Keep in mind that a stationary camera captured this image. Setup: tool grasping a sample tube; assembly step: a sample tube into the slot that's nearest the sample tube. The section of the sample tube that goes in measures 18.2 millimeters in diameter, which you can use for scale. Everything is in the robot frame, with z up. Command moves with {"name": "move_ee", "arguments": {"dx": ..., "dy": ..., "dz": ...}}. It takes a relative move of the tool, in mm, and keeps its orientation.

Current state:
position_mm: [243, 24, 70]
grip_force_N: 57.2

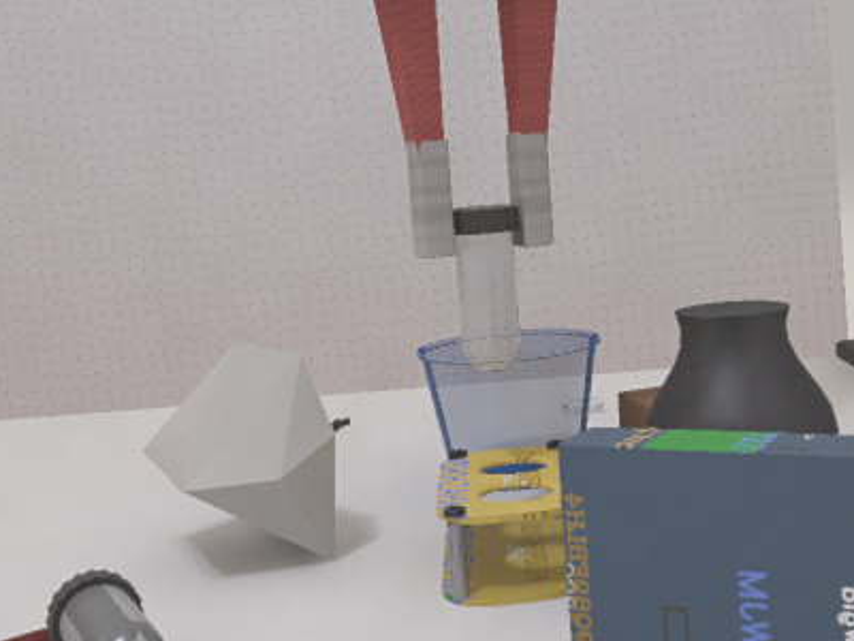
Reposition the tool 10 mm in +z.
{"name": "move_ee", "arguments": {"dx": 0, "dy": 0, "dz": 10}}
